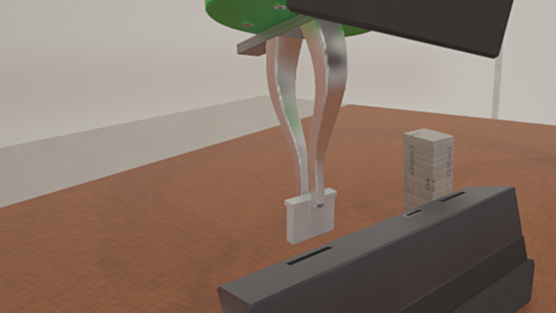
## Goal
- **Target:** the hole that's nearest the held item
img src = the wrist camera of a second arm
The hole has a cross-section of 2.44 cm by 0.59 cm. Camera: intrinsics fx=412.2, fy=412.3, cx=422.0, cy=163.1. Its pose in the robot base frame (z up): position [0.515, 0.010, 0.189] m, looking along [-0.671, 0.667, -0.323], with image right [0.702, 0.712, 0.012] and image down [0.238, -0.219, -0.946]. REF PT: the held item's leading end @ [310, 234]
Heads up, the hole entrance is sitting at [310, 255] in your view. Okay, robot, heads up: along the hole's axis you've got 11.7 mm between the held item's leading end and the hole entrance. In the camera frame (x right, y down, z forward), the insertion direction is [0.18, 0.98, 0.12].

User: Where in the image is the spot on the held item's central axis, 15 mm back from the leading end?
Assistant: [311, 207]

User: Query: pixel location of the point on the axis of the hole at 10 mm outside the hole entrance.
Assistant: [305, 236]

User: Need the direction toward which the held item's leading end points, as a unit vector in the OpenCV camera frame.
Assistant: [-0.11, 0.94, 0.32]

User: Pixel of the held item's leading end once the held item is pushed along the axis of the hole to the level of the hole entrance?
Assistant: [315, 257]

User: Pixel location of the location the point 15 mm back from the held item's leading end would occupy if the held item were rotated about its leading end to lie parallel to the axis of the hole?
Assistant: [304, 205]

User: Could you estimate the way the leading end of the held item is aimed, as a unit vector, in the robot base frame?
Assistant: [-0.07, -0.07, -1.00]

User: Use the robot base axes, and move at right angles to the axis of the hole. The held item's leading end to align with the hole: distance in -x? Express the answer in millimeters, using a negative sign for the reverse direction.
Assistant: 6.5

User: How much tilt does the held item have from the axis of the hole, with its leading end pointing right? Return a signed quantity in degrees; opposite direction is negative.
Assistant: -12

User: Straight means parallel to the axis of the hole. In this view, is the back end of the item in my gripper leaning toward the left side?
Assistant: No

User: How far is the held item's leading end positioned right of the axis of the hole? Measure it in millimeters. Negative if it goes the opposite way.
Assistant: 2.6

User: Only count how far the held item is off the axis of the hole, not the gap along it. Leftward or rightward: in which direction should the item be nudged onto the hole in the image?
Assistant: Leftward

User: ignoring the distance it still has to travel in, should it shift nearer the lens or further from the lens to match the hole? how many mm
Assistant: further from the lens, 6.2 mm

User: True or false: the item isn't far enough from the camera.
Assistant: True

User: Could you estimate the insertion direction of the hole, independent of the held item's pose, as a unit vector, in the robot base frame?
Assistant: [0.28, 0.00, -0.96]

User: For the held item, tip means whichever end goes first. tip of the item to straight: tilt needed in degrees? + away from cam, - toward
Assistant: -17°

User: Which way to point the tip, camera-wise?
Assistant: Toward the camera.

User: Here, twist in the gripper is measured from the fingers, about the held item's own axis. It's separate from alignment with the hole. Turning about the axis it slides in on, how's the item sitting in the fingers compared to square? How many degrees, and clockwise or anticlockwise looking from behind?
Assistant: 7 degrees anticlockwise

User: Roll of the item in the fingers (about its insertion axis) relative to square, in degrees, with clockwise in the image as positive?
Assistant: -7°
